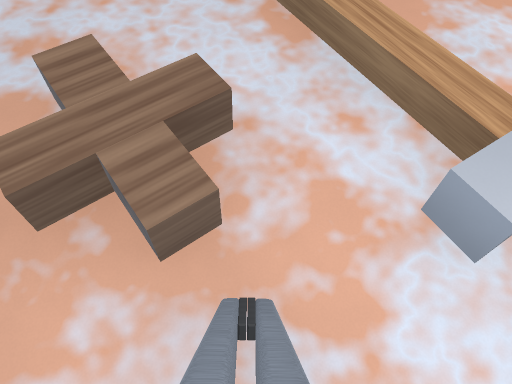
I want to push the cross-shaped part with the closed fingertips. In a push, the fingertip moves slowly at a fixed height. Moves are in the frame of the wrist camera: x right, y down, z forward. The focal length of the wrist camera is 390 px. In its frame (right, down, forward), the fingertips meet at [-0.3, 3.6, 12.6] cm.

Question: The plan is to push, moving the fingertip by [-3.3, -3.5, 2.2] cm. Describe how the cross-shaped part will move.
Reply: It slides along with almost no turn.
